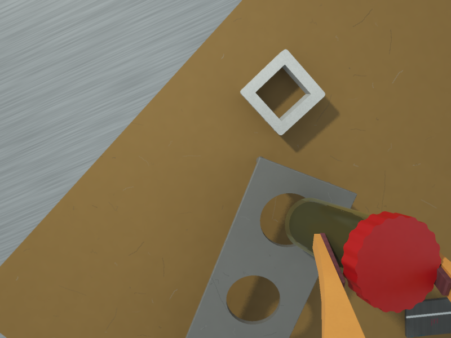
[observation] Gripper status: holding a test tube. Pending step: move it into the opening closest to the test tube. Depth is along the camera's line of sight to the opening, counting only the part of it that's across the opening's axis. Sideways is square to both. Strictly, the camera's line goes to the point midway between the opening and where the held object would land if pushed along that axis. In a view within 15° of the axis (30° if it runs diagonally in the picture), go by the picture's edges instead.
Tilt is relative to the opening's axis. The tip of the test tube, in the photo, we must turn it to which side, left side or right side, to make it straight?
right

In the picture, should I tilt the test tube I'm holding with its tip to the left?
No

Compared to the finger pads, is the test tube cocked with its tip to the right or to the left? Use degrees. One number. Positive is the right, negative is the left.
-13

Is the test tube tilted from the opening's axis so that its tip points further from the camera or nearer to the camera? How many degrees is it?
1 degree further

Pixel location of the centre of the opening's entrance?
(288, 220)

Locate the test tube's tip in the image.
(308, 222)

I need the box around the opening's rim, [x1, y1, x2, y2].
[260, 193, 316, 247]

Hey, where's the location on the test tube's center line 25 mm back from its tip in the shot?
(334, 234)

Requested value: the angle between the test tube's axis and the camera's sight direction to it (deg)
28

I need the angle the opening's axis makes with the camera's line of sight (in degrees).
22

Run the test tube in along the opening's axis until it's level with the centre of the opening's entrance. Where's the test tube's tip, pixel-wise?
(305, 219)

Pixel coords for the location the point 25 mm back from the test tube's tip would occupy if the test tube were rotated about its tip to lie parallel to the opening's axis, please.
(320, 243)
